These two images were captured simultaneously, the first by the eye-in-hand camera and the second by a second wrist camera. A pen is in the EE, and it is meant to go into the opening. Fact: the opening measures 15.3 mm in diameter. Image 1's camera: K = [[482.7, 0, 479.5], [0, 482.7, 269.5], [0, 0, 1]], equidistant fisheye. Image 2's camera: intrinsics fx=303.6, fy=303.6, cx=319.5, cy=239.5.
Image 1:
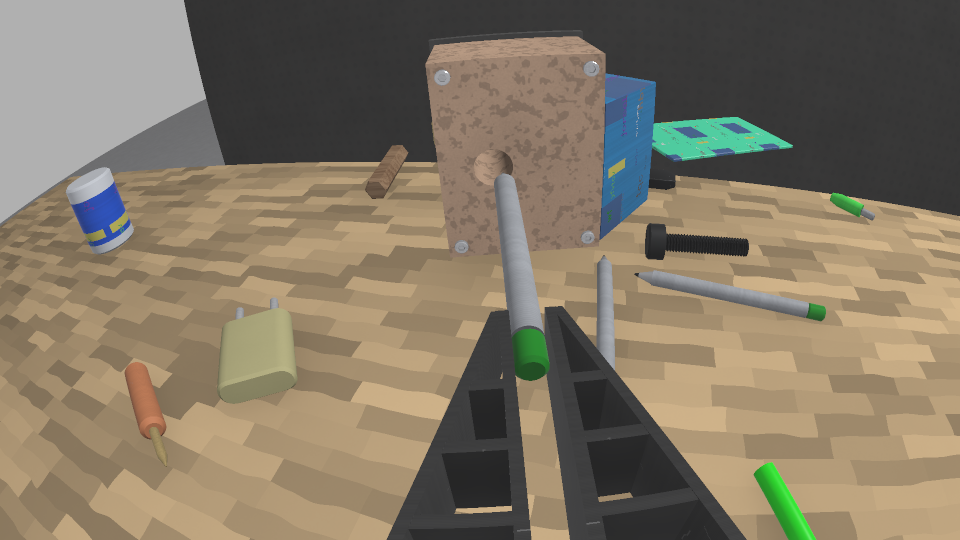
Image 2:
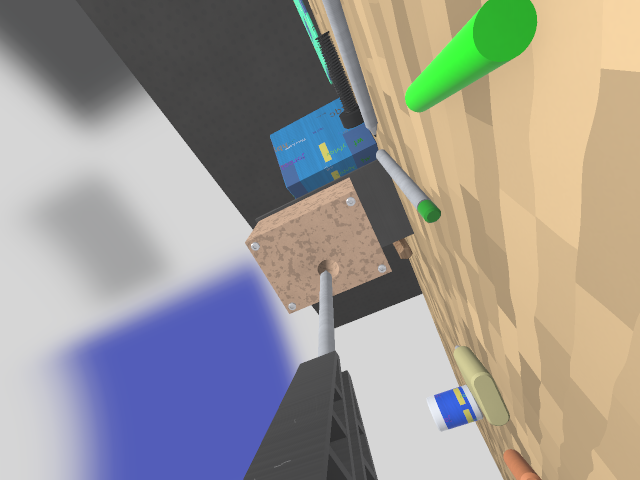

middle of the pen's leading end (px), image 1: [502, 173]
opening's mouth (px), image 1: [493, 167]
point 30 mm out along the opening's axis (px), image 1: [497, 202]
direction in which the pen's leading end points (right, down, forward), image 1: [-0.02, -0.57, 0.82]
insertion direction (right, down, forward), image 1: [-0.02, -0.57, 0.82]
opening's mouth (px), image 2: [328, 269]
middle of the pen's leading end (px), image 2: [325, 270]
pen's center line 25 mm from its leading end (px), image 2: [326, 289]
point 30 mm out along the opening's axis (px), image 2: [328, 291]
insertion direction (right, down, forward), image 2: [0.01, -0.36, 0.93]
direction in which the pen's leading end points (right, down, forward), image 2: [0.01, -0.36, 0.93]
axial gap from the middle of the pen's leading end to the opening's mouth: 7.1 mm
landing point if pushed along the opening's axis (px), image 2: [325, 265]
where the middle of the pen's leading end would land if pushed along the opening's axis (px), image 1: [501, 166]

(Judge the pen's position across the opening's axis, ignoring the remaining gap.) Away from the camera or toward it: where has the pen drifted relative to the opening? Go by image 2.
Toward it

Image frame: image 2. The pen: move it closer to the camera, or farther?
Farther

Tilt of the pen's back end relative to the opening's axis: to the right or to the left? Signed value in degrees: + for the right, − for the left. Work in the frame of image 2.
0.0

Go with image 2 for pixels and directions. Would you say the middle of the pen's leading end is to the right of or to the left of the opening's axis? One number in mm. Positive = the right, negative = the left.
-1.7

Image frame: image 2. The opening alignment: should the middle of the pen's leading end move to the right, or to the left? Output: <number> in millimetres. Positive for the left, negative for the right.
-1.7
